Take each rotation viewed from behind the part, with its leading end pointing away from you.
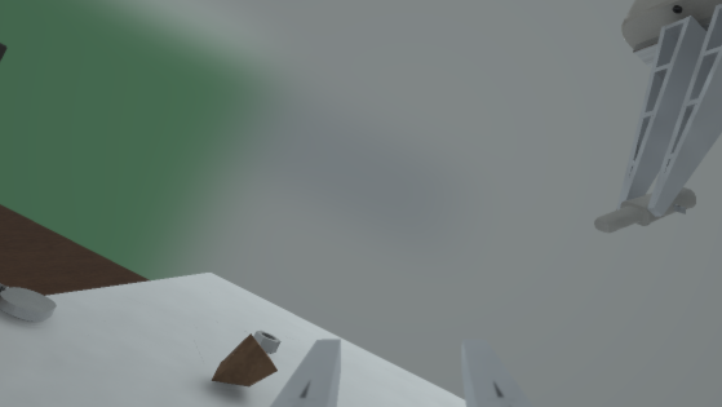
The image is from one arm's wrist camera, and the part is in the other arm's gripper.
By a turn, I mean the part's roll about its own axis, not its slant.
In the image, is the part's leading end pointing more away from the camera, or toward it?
toward
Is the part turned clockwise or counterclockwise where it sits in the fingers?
counterclockwise
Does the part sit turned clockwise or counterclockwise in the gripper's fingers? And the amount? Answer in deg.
counterclockwise, 21 deg
